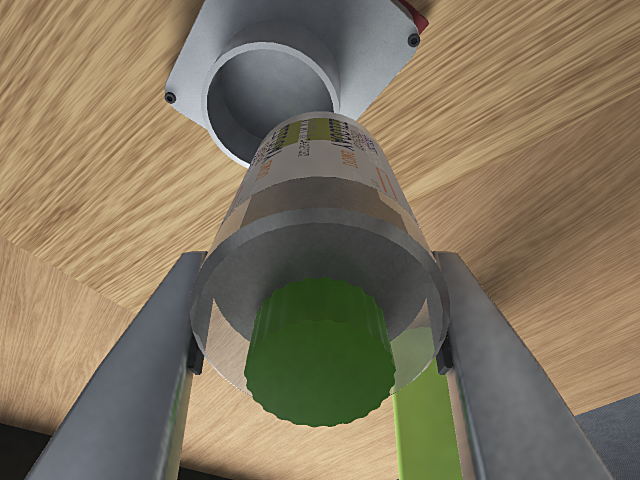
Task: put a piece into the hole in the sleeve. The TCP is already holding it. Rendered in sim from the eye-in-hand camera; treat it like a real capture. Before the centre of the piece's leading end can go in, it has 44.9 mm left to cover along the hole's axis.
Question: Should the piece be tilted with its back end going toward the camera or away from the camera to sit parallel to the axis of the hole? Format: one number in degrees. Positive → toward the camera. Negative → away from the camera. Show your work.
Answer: Leading end at (320, 179)
50 mm back along its center line: (320, 241)
If it were straight, that would be at (312, 274)
The difference has a component of 30.1 px toward the camera
At about 2.4 px/mm, that's 30.1 / 2.4 = 12.5 mm
Its back end leans asin(12.5 / 50) = 14° that way, so its leading end points away from the camera
Answer: -14
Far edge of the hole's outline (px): (263, 168)
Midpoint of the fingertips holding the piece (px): (320, 255)
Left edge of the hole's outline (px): (206, 101)
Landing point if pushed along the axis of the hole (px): (324, 125)
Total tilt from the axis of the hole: 15 degrees
